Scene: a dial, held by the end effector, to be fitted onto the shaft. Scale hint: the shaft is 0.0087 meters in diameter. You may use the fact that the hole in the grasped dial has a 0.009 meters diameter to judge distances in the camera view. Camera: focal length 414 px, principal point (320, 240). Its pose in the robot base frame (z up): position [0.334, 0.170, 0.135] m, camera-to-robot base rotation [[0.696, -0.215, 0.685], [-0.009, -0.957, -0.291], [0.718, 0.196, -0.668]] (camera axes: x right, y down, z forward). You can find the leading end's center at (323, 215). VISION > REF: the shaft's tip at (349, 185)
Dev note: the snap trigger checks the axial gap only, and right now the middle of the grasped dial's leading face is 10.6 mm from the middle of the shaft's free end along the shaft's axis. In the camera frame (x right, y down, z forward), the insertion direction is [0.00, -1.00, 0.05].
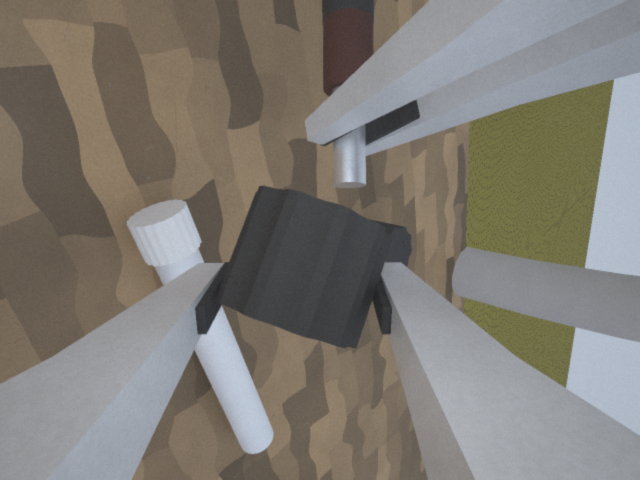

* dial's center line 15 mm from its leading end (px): (298, 286)
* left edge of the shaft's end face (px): (332, 185)
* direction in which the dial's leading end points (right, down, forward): [0.33, -0.94, 0.13]
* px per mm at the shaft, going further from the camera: 0.7
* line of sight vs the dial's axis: 79°
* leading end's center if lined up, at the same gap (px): (349, 225)
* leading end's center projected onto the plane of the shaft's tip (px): (323, 163)
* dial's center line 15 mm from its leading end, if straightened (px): (323, 290)
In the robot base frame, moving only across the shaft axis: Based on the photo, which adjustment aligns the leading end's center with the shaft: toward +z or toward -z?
-z
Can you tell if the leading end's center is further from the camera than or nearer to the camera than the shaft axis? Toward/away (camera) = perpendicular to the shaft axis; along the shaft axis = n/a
nearer
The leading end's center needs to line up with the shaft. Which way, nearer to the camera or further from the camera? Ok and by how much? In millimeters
24.5 mm further
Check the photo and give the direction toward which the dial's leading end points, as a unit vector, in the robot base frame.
[0.52, 0.86, -0.03]
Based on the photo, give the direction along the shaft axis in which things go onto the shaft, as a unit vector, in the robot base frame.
[0.25, 0.94, -0.23]
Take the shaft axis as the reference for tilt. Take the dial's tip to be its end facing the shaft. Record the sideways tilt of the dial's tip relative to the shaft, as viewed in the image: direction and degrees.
Right, 19°
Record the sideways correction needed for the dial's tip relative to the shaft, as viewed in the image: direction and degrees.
Left, 19°
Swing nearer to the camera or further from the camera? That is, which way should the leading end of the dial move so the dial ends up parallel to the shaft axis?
nearer
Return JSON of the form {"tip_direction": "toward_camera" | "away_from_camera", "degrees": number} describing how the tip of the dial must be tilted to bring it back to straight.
{"tip_direction": "toward_camera", "degrees": 6}
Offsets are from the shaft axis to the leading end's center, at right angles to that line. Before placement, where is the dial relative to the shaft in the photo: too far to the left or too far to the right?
It's too far to the left.
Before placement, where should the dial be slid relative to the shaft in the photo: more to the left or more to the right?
It should be slid more to the right.
